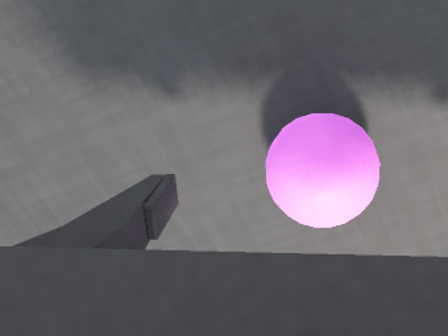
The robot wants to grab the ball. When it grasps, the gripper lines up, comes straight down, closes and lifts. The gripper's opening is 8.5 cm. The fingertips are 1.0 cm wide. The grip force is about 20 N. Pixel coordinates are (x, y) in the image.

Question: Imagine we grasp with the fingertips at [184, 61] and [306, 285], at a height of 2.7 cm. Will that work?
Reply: No
